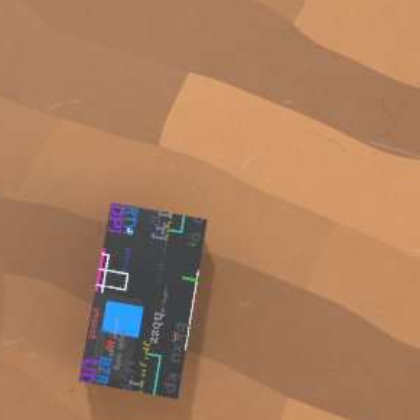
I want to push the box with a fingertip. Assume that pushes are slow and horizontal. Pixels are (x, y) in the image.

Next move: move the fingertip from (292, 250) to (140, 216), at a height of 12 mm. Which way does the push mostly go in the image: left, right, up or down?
left

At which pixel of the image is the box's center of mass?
(142, 298)

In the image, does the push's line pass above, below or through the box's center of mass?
Above it

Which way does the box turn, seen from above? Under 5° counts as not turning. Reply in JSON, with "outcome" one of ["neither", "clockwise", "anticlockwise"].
{"outcome": "anticlockwise"}
